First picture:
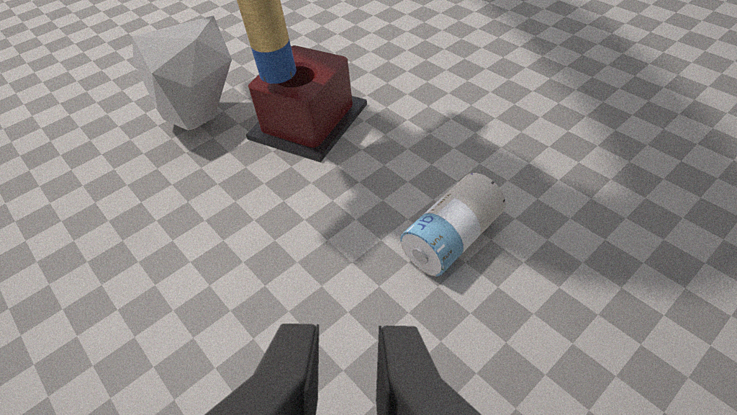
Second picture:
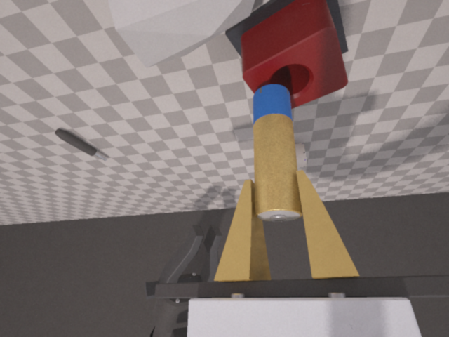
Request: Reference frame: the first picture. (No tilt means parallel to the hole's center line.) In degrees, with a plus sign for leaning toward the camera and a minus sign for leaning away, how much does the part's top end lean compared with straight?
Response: +2°

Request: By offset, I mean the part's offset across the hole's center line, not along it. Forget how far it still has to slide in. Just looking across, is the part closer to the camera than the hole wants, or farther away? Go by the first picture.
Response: closer

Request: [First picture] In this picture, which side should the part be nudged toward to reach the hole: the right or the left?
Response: It should be nudged toward the right.

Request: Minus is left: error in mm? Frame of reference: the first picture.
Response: -9.3 mm
